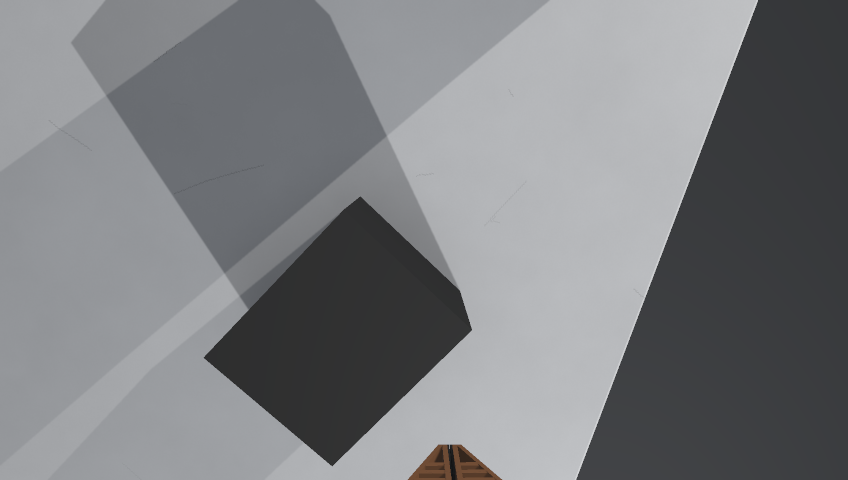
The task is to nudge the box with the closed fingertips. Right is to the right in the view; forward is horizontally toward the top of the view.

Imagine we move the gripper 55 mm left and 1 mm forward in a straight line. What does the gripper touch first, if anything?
Nothing
